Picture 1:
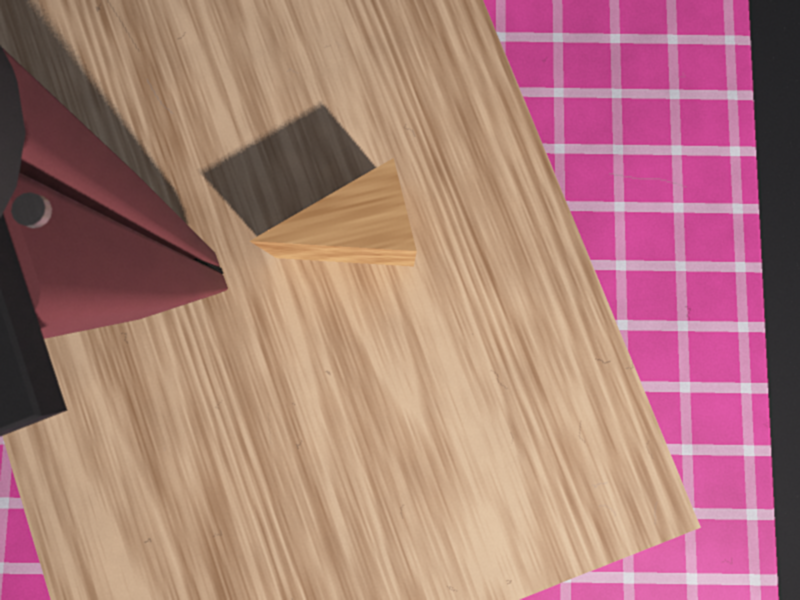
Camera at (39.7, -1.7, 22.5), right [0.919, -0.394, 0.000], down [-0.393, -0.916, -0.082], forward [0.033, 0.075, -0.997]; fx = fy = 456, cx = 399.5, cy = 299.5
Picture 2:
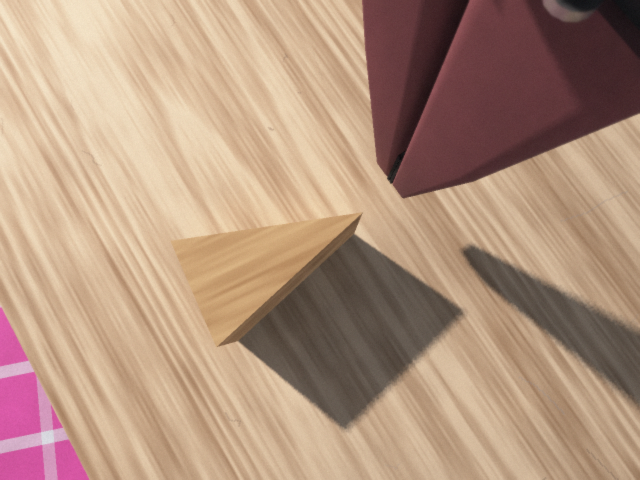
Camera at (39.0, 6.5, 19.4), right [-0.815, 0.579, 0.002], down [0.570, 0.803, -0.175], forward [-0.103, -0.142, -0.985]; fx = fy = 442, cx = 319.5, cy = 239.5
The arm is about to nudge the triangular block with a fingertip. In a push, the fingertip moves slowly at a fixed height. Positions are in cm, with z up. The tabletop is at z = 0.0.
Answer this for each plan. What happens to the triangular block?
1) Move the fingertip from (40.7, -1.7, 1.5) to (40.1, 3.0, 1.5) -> It slides, and turns counterclockwise by about 30° (seen from above).
